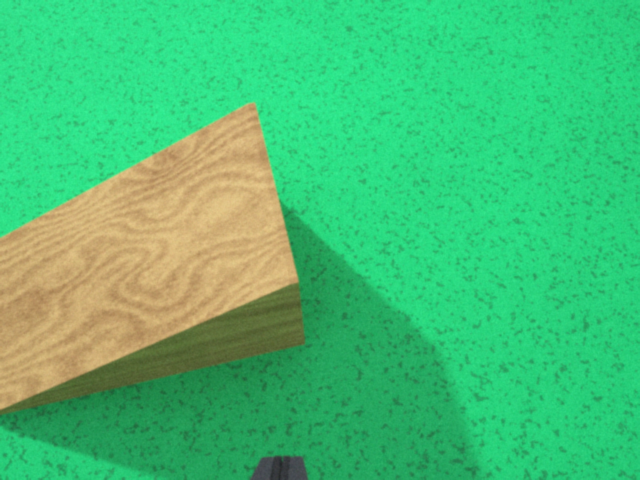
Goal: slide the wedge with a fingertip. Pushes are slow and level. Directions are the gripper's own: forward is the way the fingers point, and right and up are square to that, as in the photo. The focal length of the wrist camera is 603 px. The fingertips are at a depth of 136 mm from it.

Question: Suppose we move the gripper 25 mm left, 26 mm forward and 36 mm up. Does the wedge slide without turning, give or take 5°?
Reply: Yes
